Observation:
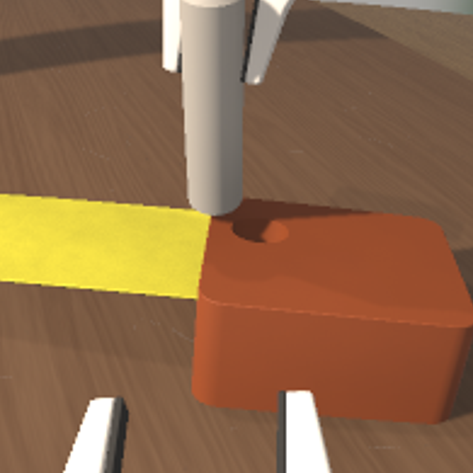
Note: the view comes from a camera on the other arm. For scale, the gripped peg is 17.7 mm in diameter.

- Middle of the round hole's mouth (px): (260,230)
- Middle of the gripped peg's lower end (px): (215,201)
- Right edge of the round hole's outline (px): (288,232)
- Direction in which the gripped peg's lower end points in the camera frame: [-0.08, 0.62, 0.78]
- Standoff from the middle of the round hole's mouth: 4.5 mm
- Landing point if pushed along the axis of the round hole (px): (214,213)
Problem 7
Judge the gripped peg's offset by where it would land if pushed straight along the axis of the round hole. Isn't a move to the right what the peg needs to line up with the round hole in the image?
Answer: Yes
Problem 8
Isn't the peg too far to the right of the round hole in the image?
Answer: No
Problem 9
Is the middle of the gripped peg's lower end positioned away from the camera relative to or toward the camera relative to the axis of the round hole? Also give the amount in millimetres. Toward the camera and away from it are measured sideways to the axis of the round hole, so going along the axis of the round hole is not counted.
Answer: Away, 9.1 mm
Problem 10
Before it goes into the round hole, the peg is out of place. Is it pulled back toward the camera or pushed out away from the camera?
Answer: Pushed out
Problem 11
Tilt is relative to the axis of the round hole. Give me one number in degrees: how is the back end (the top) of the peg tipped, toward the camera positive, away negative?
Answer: +19°
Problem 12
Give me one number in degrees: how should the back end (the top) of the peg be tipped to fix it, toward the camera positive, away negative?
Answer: -19°
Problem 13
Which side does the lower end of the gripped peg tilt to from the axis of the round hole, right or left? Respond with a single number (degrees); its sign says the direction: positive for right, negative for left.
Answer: 4
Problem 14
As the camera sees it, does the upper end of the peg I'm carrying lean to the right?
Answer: No
